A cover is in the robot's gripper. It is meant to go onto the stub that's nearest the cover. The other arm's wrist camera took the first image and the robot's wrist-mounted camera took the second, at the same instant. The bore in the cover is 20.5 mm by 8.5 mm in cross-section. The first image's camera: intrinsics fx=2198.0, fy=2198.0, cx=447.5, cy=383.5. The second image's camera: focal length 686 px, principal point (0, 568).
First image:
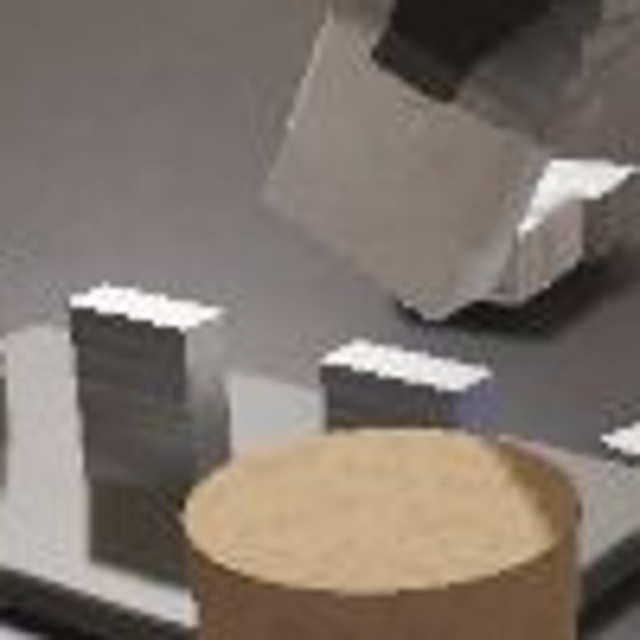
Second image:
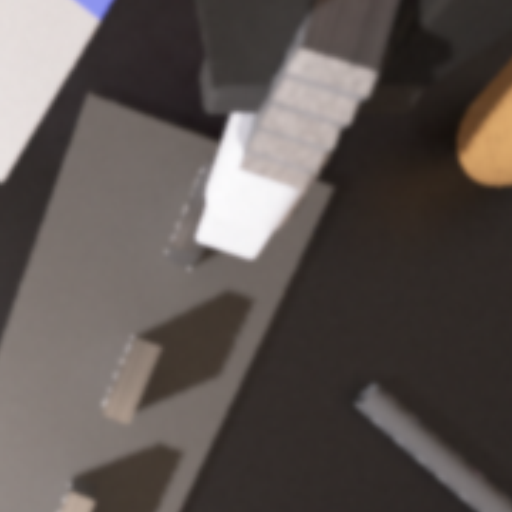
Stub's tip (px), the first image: (406, 365)
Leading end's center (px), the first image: (376, 245)
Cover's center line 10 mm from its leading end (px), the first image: (407, 169)
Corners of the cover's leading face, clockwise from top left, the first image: (258, 200), (324, 171), (493, 290), (433, 325)
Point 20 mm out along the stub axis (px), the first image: (400, 192)
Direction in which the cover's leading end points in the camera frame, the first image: [-0.34, 0.76, 0.55]
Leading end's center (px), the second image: (242, 196)
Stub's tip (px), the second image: (204, 206)
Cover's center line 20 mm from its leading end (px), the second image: (286, 117)
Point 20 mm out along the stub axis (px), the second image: (218, 185)
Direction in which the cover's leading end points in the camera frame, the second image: [-0.01, 0.12, 0.99]
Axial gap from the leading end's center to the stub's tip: 0.016 m
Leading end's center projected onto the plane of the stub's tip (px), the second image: (229, 212)
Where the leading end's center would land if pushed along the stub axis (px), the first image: (382, 381)

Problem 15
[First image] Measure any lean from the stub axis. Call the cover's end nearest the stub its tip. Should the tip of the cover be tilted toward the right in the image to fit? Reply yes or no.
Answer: yes

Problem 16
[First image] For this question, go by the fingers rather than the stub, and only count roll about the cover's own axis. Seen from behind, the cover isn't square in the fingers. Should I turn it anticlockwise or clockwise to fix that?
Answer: anticlockwise

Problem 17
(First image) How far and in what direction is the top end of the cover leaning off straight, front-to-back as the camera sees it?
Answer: 16° toward the camera

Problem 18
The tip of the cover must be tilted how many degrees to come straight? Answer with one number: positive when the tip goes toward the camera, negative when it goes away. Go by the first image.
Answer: +16°

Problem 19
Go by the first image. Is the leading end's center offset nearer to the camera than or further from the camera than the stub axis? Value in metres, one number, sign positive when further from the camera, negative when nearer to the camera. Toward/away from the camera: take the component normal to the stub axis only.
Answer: -0.005

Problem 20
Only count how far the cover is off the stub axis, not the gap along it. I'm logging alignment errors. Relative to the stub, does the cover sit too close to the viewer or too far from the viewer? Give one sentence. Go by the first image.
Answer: It sits too close to the viewer.

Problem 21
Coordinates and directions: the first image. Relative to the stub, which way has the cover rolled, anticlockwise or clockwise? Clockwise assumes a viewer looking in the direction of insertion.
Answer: Anticlockwise

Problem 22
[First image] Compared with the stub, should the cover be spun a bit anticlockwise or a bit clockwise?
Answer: clockwise
